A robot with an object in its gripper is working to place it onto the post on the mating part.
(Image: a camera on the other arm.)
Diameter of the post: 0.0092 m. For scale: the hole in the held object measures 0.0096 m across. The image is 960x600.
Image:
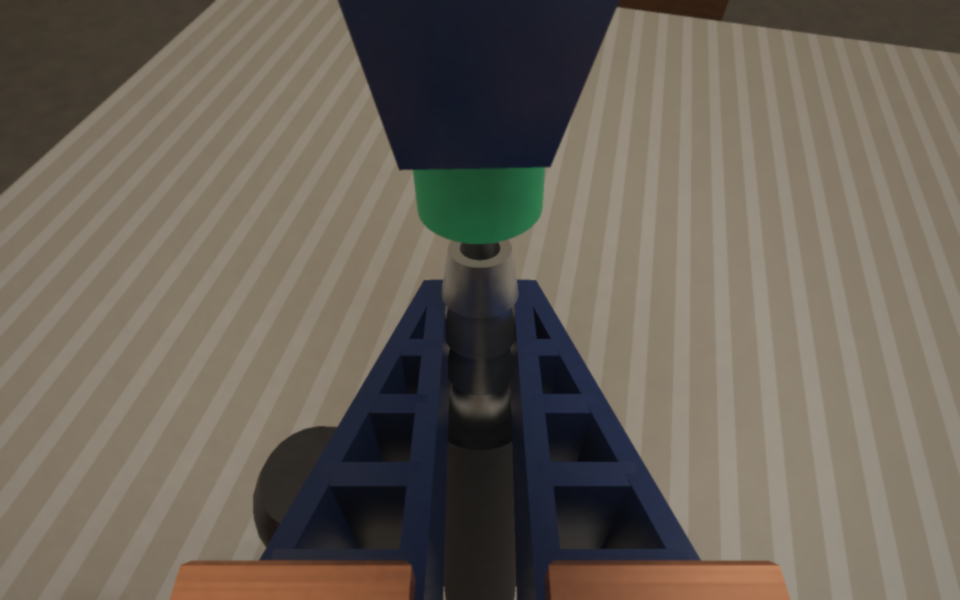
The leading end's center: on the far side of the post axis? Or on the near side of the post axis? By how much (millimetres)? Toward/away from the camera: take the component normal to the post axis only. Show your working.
Leading end at (480, 207), post at (480, 247)
Gap along the axis ≈ 6.9 mm
Pushed straight on, it lands at (480, 260)
Its miss has a component of 13.0 px to the near side
Scale that way ≈ 5.44 px/mm
Offset = 13.0 / 5.44 = 2.4 mm
Answer: near side, 2.4 mm

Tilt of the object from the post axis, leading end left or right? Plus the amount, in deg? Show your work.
Leading end at (480, 207)
10 mm back along its center line: (477, 114)
If it were straight, that would be at (480, 112)
The difference has a component of 2.5 px left
At about 11.12 px/mm, that's 2.5 / 11.12 = 0.2 mm
Its tail end leans asin(0.2 / 10) = 1° that way, so its leading end points right
Answer: right, 1 degree

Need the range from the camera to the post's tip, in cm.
6.6 cm

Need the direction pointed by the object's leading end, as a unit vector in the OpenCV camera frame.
[0.02, 0.72, 0.69]
